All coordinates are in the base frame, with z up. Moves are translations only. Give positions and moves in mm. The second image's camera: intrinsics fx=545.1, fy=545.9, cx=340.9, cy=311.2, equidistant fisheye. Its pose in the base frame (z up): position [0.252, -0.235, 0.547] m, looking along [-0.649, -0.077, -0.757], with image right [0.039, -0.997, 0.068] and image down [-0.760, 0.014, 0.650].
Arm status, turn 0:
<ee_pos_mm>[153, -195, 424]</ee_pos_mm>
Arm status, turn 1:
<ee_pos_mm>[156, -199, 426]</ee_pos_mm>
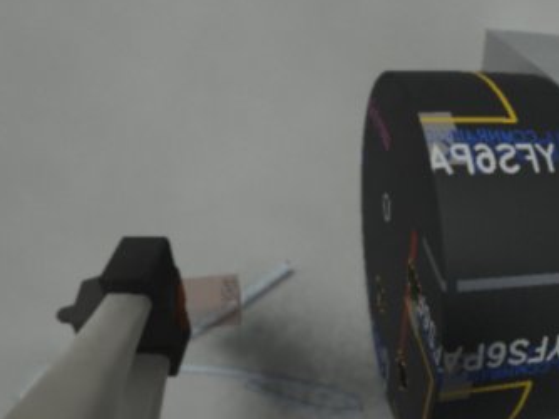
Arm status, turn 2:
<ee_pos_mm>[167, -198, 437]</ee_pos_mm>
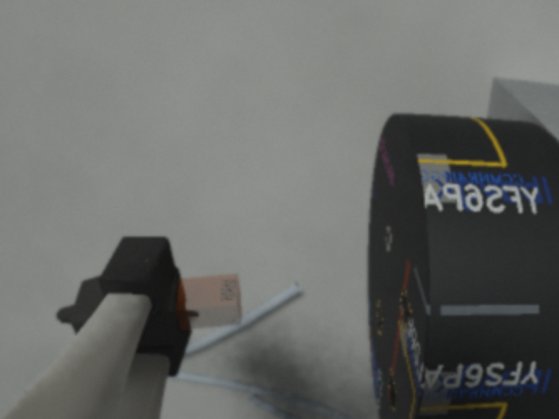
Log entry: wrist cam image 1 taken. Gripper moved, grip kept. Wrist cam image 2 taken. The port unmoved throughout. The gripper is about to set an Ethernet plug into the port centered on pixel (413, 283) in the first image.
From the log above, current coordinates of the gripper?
[167, -198, 437]
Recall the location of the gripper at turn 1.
[156, -199, 426]
